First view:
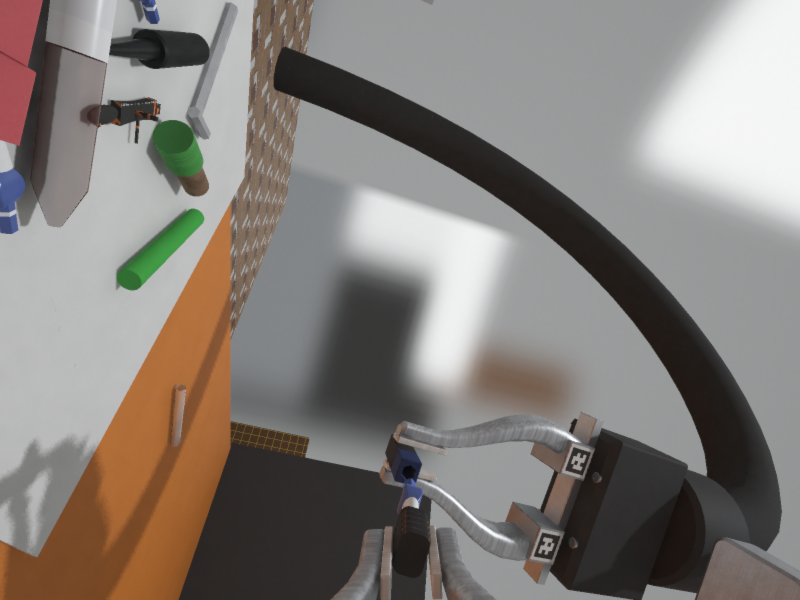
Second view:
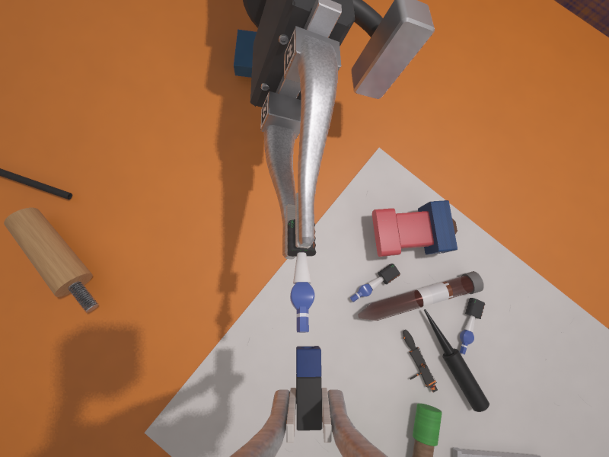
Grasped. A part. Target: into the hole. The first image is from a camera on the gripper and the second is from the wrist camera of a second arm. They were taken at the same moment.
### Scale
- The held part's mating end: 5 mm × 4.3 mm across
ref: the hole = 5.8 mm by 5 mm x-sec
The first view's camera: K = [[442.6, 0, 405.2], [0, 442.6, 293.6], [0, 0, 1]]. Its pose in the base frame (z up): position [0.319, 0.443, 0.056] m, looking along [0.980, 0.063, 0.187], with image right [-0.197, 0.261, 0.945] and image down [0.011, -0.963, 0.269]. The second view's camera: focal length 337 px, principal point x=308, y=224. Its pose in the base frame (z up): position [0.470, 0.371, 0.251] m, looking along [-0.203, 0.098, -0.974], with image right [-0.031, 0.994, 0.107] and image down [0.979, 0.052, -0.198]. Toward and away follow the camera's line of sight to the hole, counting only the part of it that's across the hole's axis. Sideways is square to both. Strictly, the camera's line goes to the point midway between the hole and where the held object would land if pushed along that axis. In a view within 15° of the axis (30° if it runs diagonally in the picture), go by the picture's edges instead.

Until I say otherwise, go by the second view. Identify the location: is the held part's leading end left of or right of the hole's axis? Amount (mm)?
Left, 2.2 mm
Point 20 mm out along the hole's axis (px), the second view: x=307, y=296
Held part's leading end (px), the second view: x=302, y=332
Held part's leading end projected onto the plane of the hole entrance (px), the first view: x=406, y=477
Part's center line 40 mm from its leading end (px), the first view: x=411, y=539
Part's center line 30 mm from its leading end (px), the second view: x=301, y=261
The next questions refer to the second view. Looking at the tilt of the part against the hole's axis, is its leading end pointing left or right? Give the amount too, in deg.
Right, 1°
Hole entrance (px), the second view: x=308, y=347
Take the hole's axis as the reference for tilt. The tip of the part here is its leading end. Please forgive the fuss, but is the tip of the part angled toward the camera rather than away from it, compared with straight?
Yes
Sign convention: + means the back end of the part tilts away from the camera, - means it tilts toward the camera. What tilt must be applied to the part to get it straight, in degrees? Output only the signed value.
-11
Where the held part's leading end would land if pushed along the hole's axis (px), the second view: x=302, y=347
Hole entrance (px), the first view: x=408, y=472
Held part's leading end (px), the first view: x=409, y=484
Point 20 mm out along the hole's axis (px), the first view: x=419, y=496
